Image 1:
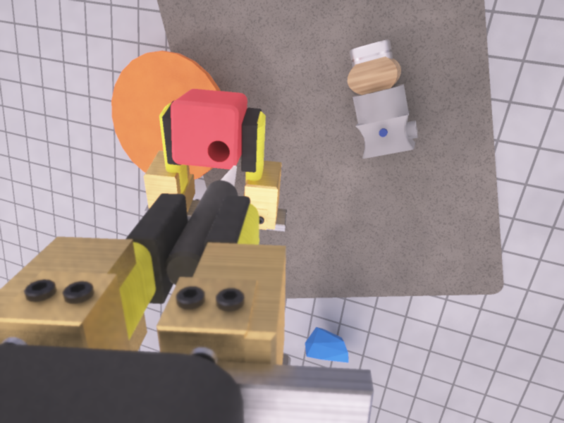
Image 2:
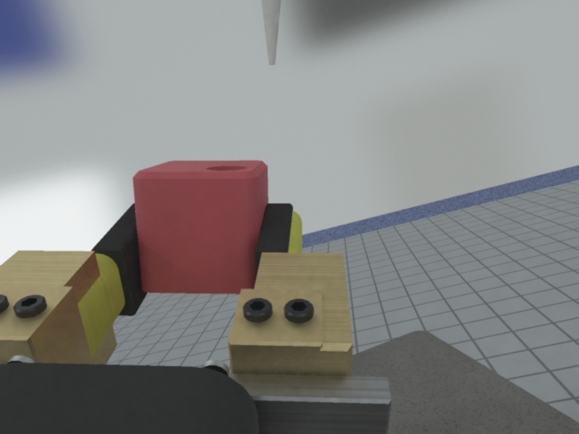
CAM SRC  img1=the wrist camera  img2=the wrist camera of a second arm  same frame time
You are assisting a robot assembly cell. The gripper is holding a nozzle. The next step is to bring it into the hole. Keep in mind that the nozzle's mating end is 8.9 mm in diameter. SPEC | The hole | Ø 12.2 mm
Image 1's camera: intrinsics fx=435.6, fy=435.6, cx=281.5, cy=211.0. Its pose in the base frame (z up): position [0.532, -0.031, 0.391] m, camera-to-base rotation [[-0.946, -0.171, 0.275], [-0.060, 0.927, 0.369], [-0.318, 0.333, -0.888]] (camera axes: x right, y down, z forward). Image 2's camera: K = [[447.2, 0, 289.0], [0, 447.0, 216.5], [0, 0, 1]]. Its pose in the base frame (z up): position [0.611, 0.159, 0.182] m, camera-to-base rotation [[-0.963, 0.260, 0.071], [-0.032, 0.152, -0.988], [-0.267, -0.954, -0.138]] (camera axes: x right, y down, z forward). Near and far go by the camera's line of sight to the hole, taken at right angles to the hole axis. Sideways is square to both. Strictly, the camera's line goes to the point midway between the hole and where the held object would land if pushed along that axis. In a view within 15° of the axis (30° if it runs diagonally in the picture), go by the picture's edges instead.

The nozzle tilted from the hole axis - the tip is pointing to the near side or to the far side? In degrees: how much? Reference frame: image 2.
0°
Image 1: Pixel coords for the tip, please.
(235, 167)
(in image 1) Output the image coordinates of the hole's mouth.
(218, 151)
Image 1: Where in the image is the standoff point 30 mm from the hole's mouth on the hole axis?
(206, 170)
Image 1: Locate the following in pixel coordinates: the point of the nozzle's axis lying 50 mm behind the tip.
(213, 213)
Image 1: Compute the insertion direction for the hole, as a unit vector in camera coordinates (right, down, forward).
[0.06, -0.43, 0.90]
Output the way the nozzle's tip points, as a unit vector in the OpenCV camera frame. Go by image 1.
[0.06, -0.43, 0.90]
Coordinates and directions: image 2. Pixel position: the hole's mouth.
(227, 168)
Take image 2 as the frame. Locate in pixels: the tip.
(272, 64)
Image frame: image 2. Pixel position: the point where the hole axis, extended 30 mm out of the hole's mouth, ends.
(222, 61)
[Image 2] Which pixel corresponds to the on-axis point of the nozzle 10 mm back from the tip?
(271, 27)
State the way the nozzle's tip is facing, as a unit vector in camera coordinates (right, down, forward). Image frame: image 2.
[0.01, 0.97, 0.22]
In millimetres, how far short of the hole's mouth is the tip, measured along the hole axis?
29.2 mm
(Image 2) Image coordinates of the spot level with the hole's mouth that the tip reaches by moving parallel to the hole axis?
(273, 166)
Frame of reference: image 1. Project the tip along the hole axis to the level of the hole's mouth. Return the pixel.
(243, 148)
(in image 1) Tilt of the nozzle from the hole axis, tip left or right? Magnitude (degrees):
0°
